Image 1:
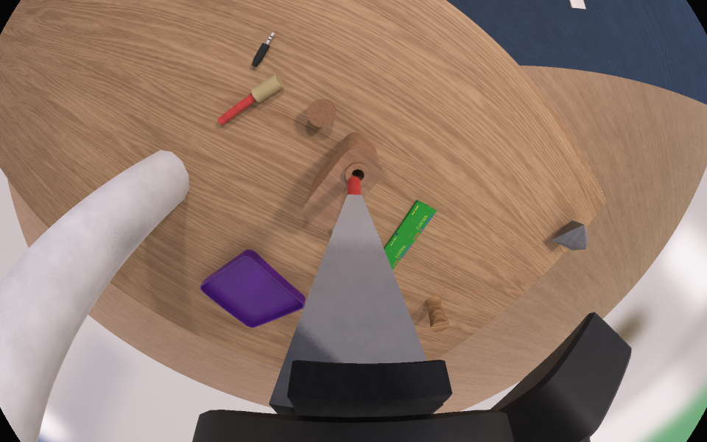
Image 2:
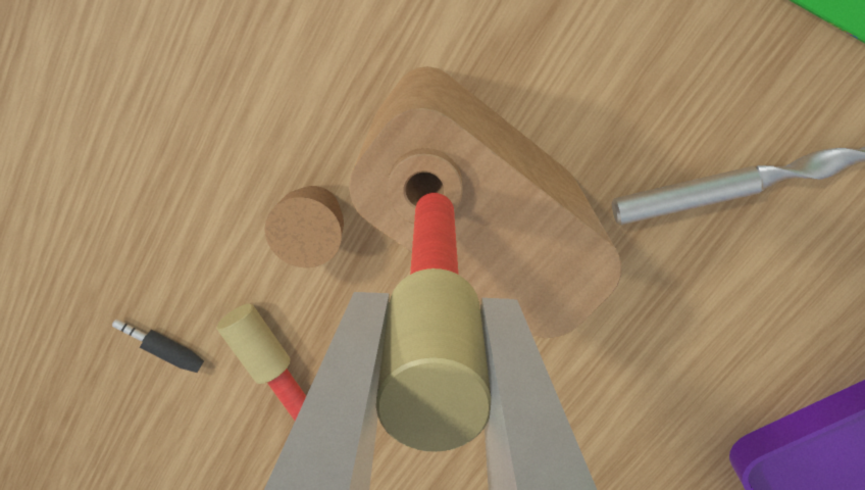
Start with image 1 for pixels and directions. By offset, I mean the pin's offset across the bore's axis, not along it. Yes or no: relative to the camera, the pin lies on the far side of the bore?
Yes

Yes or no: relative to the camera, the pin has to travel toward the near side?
Yes

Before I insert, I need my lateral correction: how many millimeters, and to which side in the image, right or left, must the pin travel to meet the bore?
3.0 mm, right

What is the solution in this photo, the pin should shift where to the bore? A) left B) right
B
